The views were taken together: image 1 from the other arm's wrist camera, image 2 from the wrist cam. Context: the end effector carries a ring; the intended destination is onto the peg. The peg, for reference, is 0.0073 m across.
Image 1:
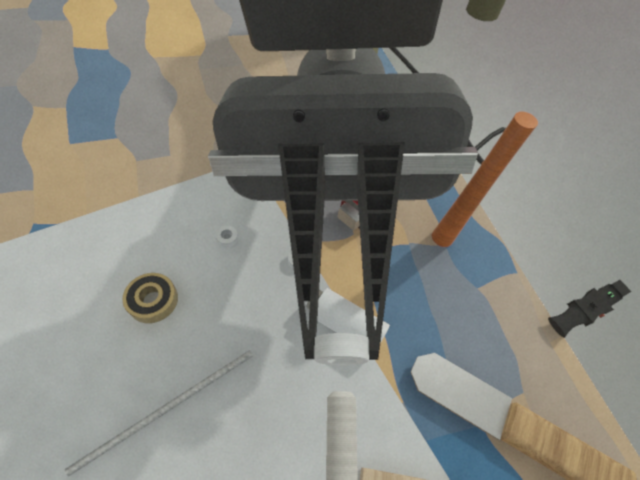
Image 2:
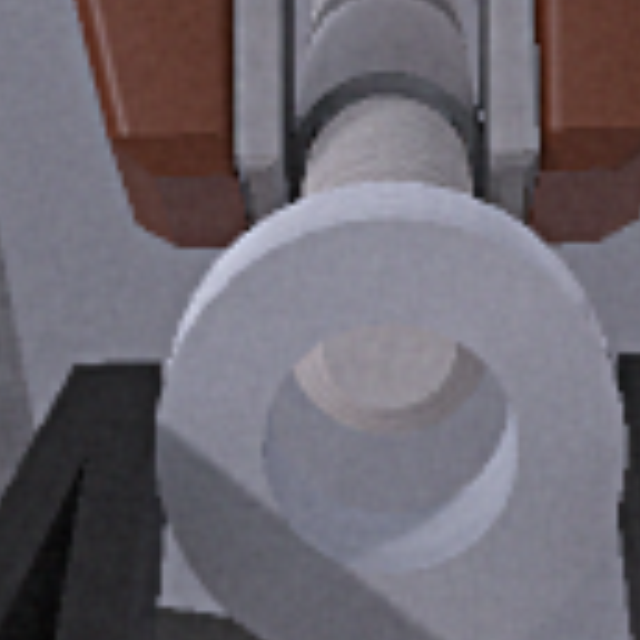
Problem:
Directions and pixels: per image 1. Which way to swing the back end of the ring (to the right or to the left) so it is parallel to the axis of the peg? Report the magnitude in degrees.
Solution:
0 degrees
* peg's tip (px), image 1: [341, 392]
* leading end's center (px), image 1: [341, 361]
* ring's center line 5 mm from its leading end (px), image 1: [341, 342]
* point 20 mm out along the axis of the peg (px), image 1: [341, 314]
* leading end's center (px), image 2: [389, 396]
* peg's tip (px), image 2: [389, 342]
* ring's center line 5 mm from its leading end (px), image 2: [390, 440]
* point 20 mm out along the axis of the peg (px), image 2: [390, 522]
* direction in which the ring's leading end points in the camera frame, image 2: [0.00, -0.07, 1.00]
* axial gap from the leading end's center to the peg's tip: 0.0074 m
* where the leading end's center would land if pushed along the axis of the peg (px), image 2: [389, 338]
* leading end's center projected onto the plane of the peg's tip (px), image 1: [341, 392]
